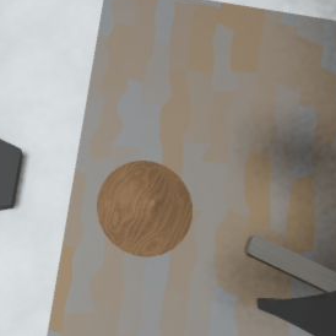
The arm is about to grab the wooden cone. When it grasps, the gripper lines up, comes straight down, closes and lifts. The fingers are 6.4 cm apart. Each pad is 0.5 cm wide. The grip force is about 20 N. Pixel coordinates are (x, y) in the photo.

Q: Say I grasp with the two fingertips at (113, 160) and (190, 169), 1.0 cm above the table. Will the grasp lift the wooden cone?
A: No.
